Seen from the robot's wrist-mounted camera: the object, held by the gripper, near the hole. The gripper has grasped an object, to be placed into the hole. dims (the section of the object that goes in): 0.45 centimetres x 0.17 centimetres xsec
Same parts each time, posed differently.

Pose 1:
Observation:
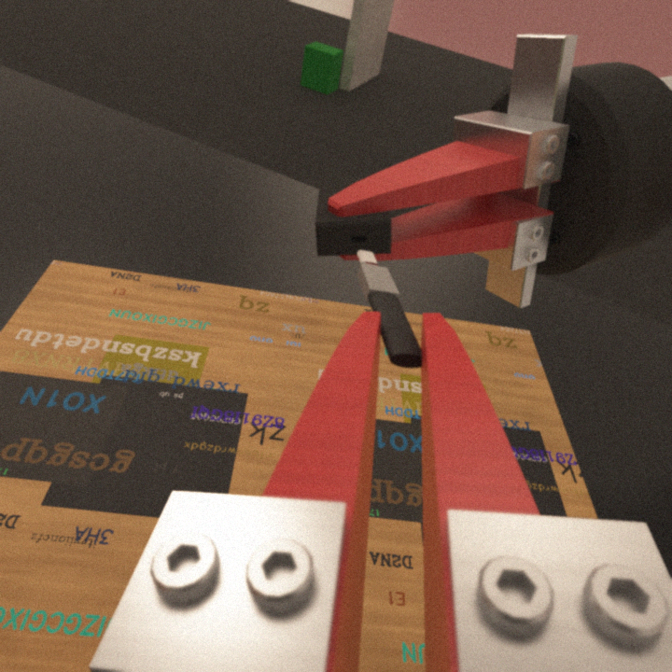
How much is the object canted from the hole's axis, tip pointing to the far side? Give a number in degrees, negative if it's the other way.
0
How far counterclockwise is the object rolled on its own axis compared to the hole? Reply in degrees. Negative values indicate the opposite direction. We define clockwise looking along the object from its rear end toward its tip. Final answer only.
-15
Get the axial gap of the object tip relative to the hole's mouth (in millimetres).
10.2 mm

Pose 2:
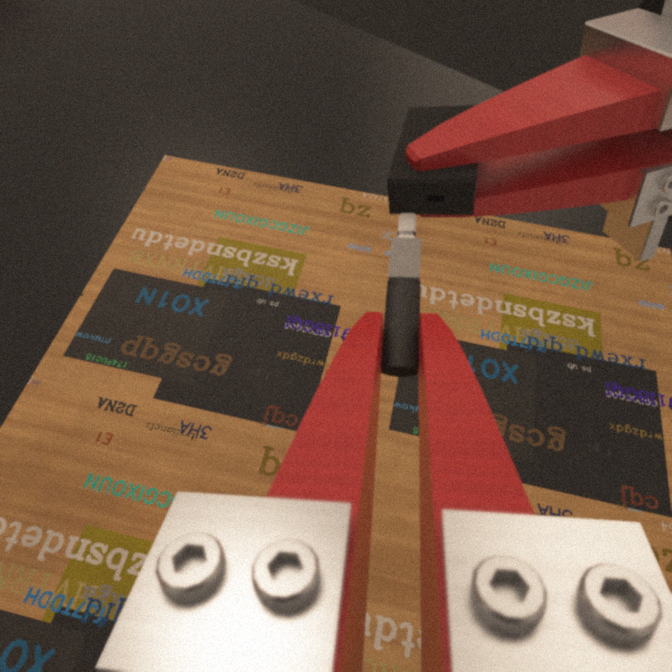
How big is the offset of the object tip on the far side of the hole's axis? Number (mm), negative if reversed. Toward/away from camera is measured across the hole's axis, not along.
4.6
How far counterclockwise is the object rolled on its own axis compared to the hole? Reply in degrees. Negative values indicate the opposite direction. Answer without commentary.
-3
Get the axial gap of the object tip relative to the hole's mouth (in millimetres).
2.6 mm

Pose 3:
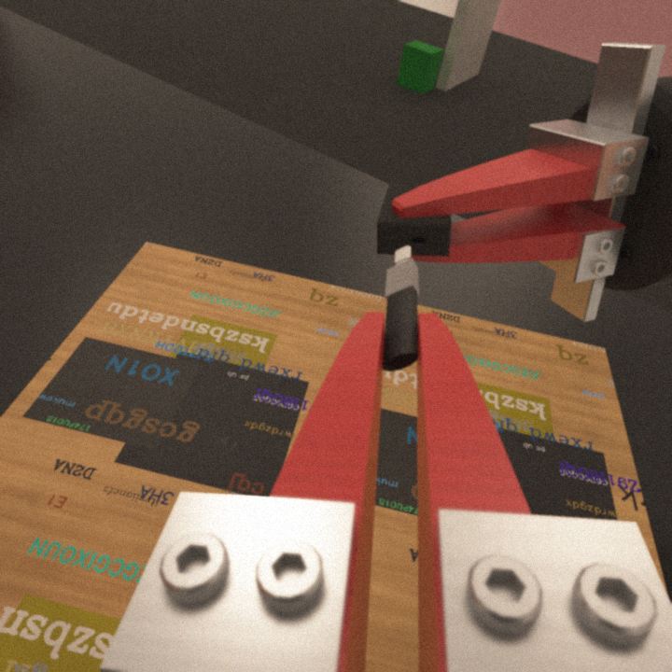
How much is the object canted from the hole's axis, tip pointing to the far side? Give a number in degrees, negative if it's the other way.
0
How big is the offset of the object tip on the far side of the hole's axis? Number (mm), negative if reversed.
-3.2
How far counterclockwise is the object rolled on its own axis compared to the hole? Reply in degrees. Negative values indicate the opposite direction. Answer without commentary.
27
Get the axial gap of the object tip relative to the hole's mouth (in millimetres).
16.0 mm
